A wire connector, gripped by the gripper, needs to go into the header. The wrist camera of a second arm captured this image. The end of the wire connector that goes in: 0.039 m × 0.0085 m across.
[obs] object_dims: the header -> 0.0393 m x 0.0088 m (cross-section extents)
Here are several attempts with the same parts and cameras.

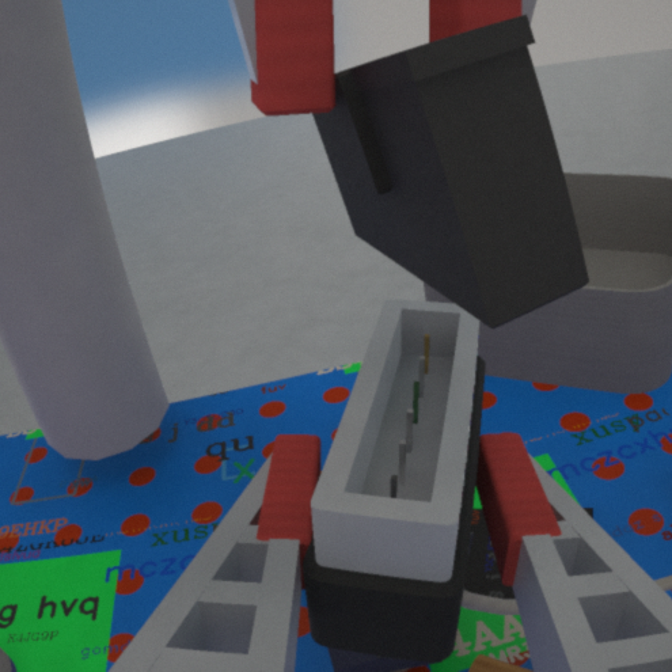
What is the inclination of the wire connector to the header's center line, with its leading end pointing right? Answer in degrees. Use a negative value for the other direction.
18.2
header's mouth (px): (413, 386)
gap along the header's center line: 21 mm

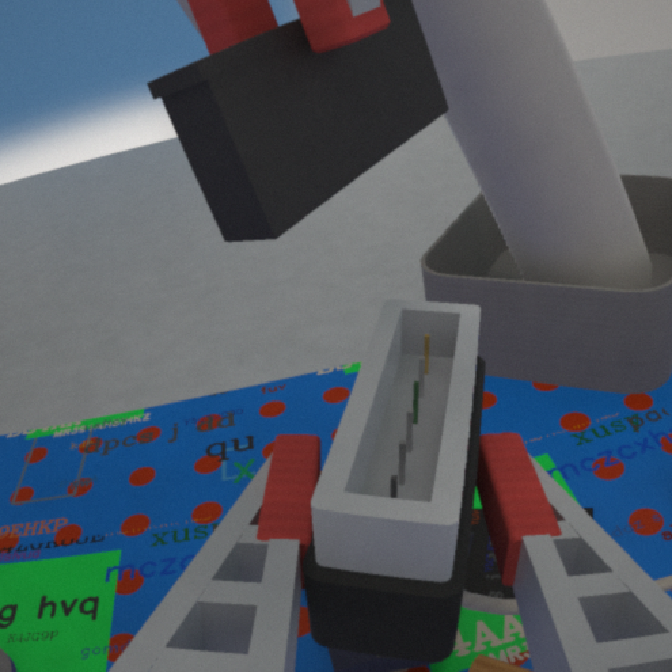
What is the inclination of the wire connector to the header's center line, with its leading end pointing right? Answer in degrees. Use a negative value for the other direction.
18.5
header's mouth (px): (413, 386)
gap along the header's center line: 24 mm

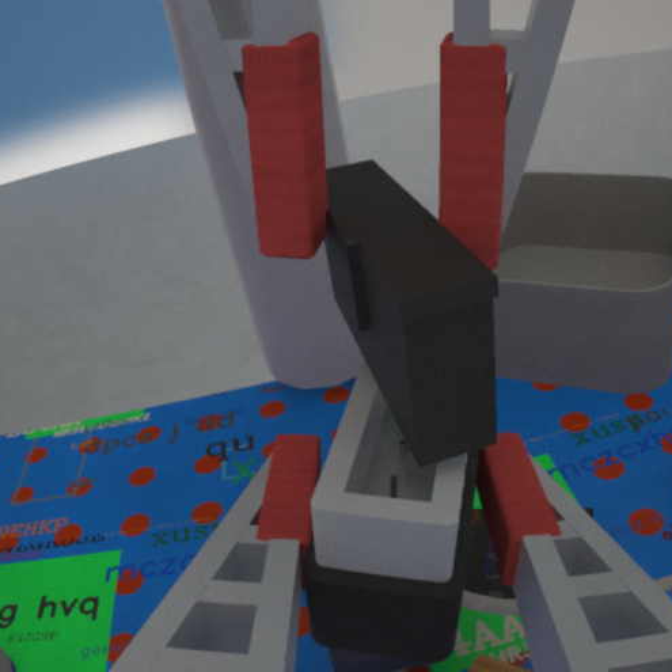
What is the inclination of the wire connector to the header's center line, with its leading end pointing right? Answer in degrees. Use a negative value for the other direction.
6.5
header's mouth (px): (413, 386)
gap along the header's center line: 2 mm

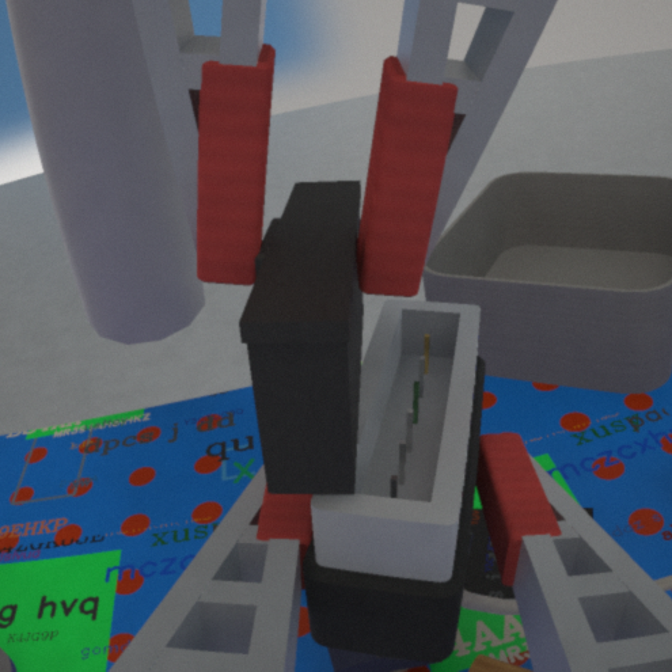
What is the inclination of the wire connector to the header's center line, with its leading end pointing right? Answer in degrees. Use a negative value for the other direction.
0.9
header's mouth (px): (413, 386)
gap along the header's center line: 1 mm

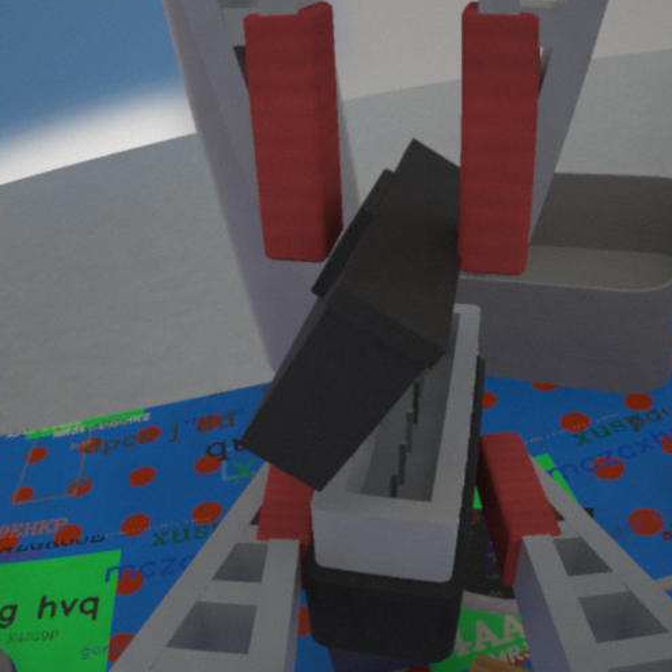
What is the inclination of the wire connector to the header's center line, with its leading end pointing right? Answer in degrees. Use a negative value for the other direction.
-30.3
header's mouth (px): (413, 386)
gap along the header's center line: 8 mm
